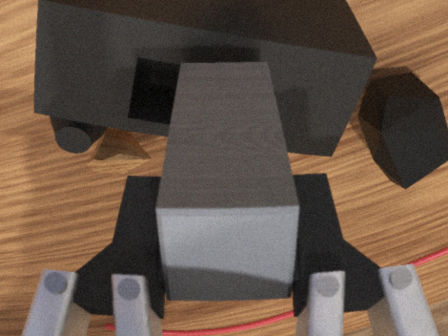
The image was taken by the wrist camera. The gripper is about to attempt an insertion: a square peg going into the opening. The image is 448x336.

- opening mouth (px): [170, 95]
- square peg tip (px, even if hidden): [224, 99]
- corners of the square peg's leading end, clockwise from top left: [184, 64], [263, 63], [262, 131], [187, 132]
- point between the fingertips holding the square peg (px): [227, 189]
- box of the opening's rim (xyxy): [127, 57, 217, 129]
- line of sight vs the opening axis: 38°

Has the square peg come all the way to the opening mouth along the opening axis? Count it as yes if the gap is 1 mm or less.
no
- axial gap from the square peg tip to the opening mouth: 11.0 mm
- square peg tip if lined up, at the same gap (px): [169, 116]
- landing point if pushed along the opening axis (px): [223, 78]
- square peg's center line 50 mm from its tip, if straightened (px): [235, 227]

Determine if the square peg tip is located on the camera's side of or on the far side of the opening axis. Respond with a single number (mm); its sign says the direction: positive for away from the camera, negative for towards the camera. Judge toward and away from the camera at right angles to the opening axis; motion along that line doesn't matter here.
-6.9

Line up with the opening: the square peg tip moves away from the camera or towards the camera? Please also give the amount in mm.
away, 6.9 mm

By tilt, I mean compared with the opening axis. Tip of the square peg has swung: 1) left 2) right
2

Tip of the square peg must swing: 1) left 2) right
1

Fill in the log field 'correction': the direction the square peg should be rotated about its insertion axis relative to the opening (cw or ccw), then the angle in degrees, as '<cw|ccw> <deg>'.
cw 14

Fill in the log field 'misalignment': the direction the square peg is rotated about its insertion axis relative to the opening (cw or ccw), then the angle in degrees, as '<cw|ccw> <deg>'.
ccw 14

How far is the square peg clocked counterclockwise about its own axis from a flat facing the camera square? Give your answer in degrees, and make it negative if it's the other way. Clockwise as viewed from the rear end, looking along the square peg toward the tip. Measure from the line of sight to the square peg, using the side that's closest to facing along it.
0

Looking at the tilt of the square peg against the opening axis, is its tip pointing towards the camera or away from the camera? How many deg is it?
away, 12°

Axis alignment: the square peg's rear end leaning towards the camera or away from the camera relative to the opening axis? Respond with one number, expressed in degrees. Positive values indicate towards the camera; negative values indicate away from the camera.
12
